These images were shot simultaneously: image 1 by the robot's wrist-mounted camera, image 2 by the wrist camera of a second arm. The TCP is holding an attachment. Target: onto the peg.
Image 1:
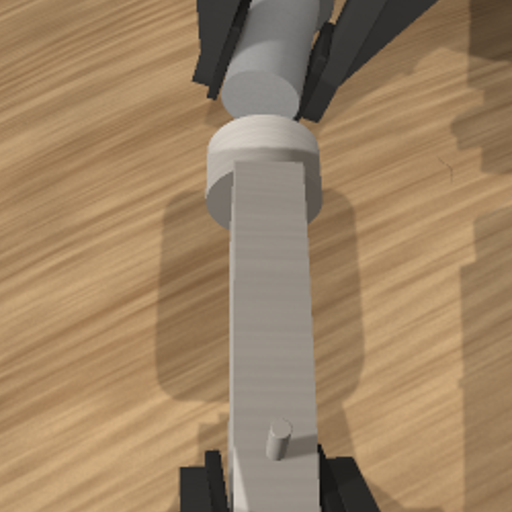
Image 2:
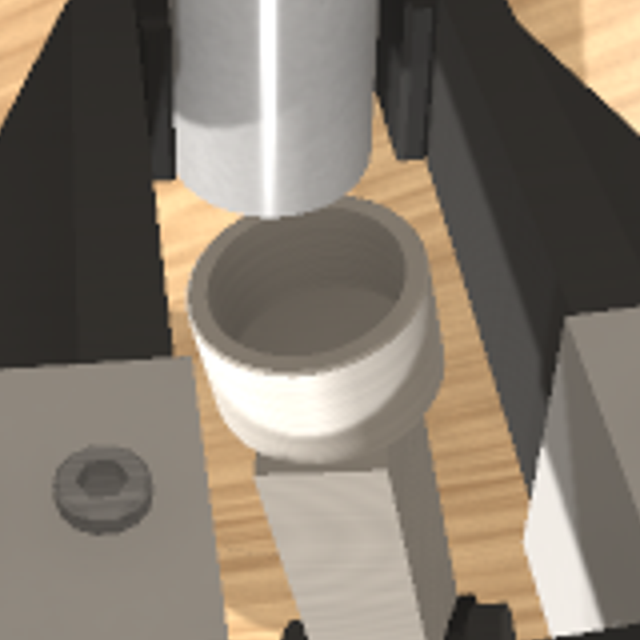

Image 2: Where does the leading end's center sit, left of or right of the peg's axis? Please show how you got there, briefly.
Leading end at (305, 278), peg at (270, 146)
Gap along the axis ≈ 14.1 mm
Pushed straight on, it lands at (308, 152)
Its miss has a component of 38.1 px right
Scale that way ≈ 13.29 px/mm
Offset = 38.1 / 13.29 = 2.9 mm
=> right
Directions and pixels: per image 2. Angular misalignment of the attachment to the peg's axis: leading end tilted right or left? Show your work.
Leading end at (305, 278)
50 mm back along its center line: (384, 593)
If it were straight, that would be at (296, 597)
The difference has a component of 87.7 px right
At about 9.68 px/mm, that's 87.7 / 9.68 = 9.1 mm
Its rear end leans asin(9.1 / 50) = 10° that way, so its leading end points left
=> left
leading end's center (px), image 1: (263, 151)
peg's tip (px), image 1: (260, 99)
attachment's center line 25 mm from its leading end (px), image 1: (265, 264)
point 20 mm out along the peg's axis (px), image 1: (241, 174)
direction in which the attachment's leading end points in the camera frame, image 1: [0.00, -0.92, 0.39]
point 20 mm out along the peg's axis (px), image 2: (270, 320)
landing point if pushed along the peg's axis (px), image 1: (275, 100)
